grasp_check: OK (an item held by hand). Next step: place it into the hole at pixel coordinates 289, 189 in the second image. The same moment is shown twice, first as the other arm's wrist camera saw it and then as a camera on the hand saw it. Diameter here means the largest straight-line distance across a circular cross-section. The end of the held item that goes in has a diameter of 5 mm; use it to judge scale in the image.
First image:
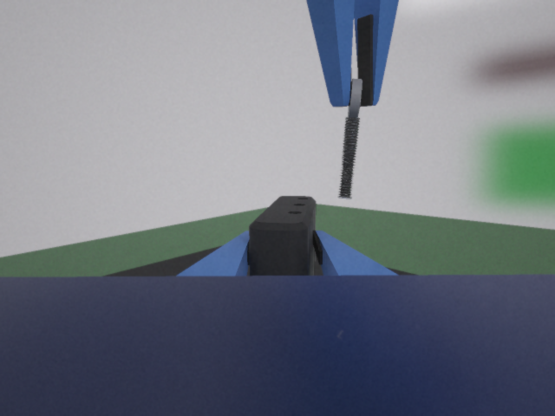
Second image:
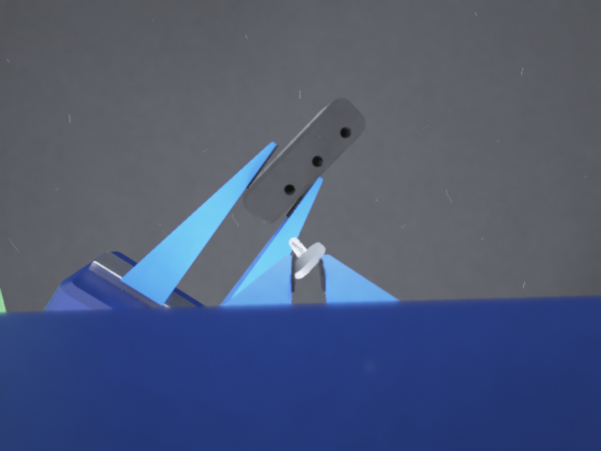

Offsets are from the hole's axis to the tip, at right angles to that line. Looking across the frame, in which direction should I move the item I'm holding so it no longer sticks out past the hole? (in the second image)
To the left.
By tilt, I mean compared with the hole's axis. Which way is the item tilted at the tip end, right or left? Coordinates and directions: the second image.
Left
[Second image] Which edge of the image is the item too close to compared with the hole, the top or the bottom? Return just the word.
bottom
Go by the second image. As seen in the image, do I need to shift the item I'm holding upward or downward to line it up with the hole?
upward
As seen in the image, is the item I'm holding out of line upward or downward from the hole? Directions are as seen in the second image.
downward
